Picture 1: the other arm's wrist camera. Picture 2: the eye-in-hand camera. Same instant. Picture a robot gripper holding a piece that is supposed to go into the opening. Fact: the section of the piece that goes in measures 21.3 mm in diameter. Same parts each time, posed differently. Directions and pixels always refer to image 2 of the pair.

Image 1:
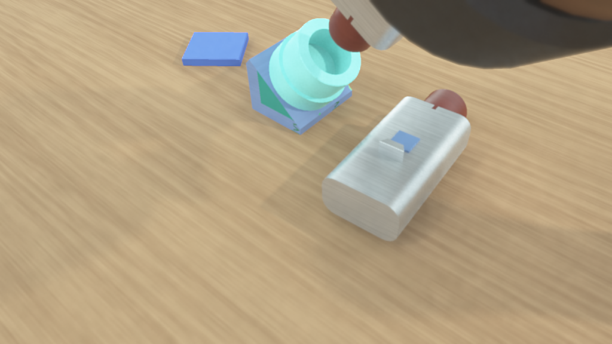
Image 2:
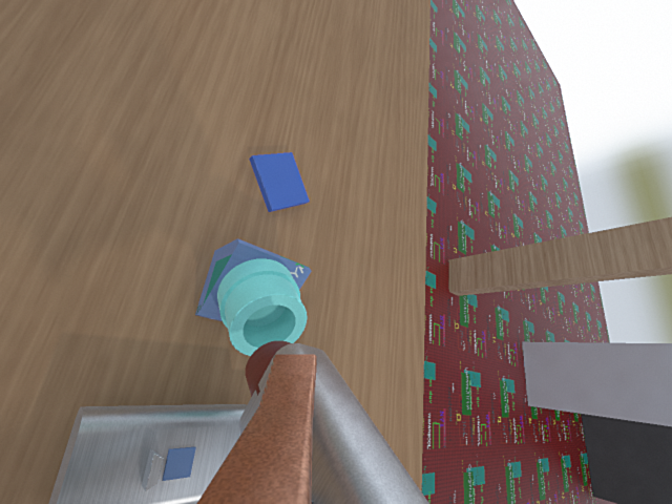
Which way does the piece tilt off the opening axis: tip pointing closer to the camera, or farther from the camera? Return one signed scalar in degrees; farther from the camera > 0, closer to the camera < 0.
8
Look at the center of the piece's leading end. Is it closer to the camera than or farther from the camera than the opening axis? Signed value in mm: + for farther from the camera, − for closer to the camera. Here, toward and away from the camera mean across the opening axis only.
-3.8
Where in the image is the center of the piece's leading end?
(272, 363)

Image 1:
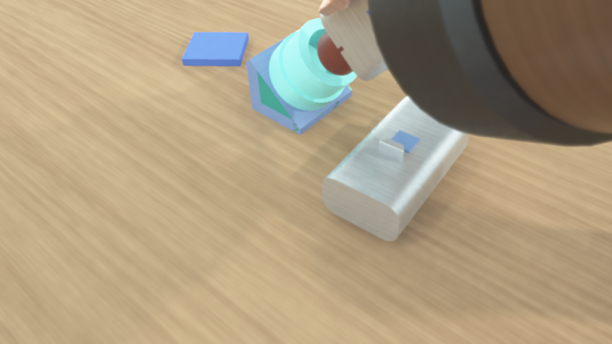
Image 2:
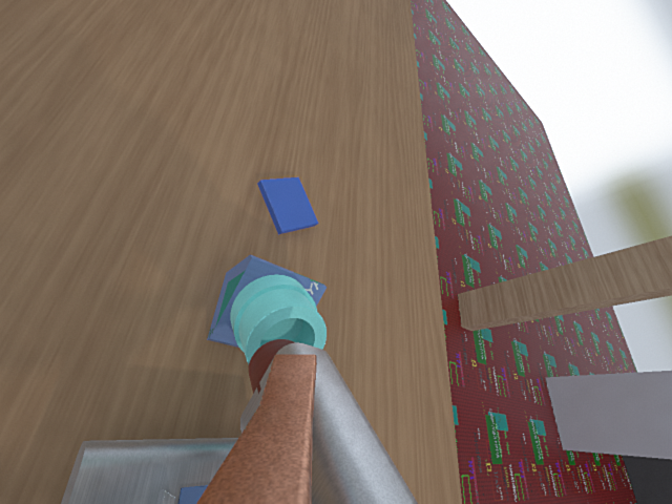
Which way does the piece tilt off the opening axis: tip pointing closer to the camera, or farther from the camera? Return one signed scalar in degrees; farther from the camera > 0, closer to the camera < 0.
0
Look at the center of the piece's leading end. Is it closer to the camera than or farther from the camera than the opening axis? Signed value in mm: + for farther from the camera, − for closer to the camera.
-2.9
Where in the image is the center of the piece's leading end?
(276, 362)

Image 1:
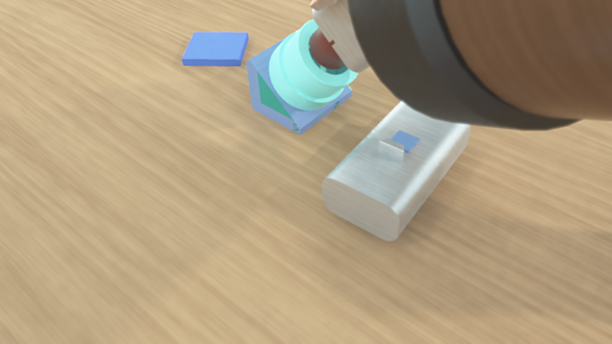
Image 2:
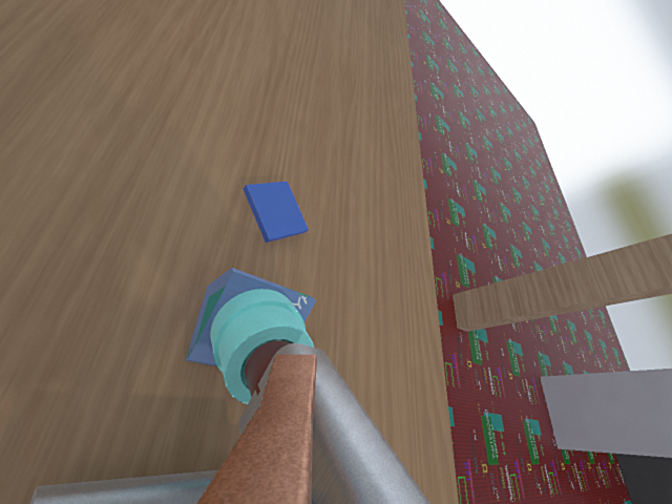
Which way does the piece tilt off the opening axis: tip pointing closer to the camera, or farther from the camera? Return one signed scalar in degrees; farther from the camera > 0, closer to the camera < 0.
0
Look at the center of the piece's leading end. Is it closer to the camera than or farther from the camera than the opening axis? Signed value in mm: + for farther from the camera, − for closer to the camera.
-1.3
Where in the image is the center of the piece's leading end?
(272, 364)

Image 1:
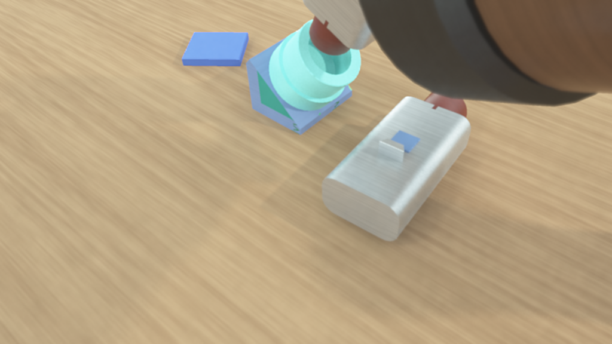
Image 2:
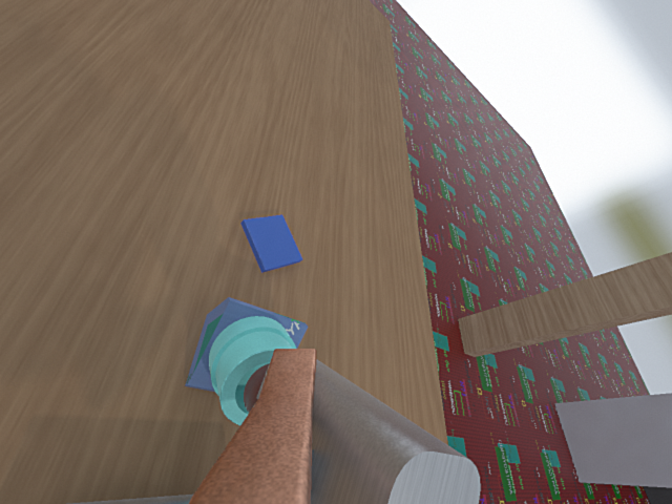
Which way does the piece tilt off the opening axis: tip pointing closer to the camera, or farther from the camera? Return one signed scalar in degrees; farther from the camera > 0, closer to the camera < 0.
13
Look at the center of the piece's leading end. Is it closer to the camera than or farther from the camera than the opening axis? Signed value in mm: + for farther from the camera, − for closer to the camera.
-4.7
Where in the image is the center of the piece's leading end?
(270, 390)
